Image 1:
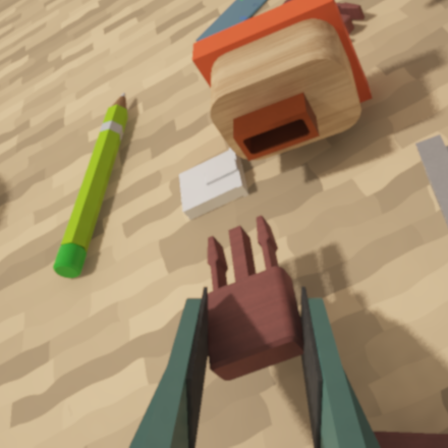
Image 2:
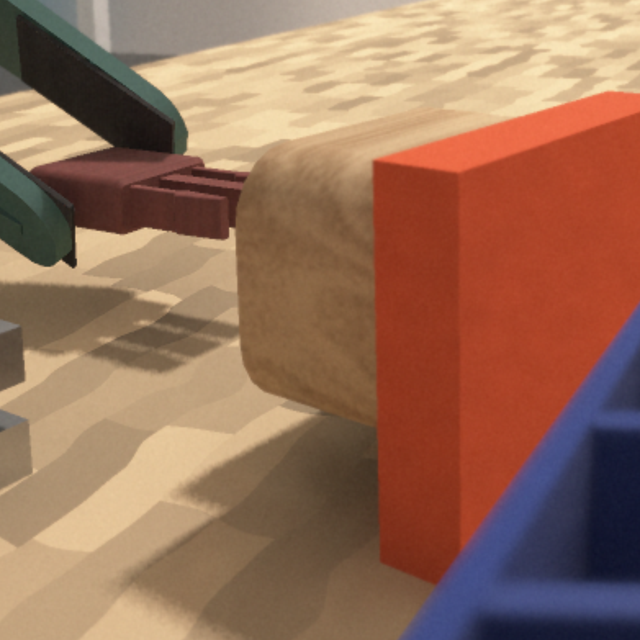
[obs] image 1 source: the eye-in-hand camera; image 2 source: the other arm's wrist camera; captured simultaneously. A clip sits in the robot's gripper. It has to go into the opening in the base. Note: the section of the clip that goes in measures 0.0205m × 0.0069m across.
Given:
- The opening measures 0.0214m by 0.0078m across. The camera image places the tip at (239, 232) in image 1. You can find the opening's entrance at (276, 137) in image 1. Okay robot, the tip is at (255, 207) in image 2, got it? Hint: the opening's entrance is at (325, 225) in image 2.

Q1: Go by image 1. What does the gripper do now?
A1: Tilt the clip's rear end 6 degrees to the left and 2 degrees away from the viewer, pivoting on its tip. Move the clip 13.1 mm to the right and 11.2 mm toward the viewer. Then guide it straight in.
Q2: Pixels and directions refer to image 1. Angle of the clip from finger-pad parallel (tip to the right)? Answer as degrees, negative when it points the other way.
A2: -8
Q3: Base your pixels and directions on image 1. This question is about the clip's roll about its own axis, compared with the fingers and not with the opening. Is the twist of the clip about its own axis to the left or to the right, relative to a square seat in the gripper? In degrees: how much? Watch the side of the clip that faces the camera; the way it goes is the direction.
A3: 26 degrees left
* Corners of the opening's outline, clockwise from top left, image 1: (241, 140), (302, 117), (311, 134), (251, 155)
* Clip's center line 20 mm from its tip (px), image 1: (247, 287)
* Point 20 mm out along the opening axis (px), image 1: (280, 182)
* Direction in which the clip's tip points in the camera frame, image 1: [-0.13, -0.68, 0.72]
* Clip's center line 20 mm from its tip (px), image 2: (164, 194)
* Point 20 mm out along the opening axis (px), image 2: (225, 206)
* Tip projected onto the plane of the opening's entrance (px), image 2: (395, 235)
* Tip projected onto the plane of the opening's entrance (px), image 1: (238, 163)
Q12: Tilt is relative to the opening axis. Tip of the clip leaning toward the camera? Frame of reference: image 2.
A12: No
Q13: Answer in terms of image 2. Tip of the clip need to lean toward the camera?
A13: Yes
